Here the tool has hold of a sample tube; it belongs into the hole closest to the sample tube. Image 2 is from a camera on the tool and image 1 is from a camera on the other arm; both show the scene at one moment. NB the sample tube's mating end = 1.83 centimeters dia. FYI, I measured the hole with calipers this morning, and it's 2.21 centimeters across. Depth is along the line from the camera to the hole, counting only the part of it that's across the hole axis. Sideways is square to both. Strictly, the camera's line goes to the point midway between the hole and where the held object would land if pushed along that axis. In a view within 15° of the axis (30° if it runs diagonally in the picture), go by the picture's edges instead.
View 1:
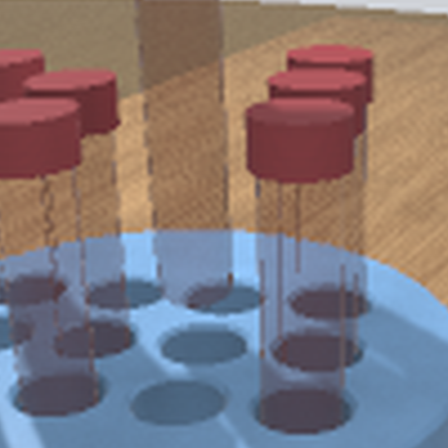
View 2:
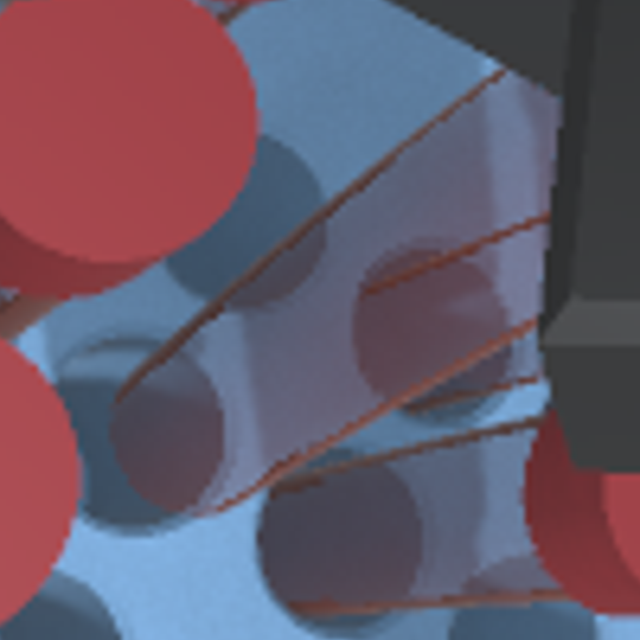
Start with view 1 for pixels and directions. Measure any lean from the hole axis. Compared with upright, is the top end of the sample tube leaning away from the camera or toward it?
toward
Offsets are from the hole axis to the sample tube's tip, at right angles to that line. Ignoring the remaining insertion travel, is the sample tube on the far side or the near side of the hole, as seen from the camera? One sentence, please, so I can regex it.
It is on the far side.
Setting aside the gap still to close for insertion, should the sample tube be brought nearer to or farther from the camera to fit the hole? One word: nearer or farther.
nearer
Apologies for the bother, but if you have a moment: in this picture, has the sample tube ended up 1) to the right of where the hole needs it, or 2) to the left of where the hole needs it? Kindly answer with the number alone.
2
